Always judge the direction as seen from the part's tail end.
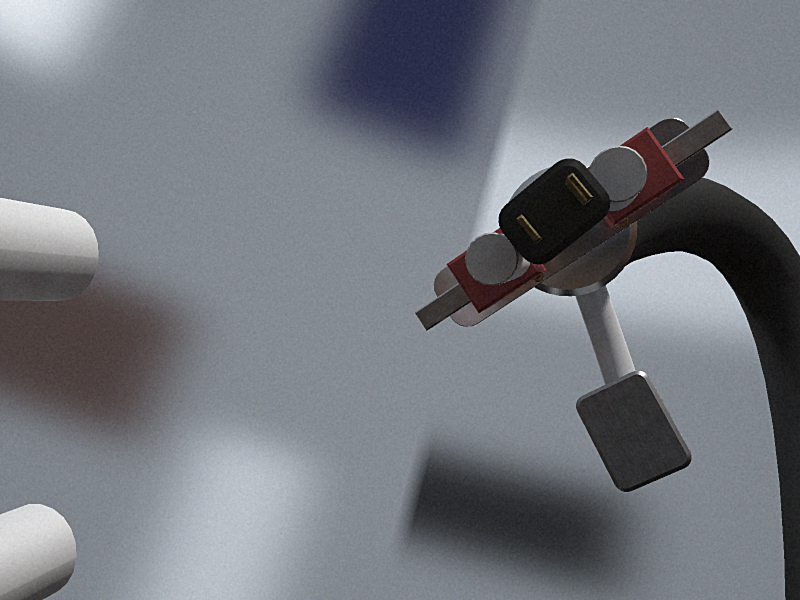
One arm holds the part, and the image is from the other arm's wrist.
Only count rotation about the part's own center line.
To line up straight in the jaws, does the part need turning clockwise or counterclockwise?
Counterclockwise

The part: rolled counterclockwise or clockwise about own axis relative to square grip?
Clockwise
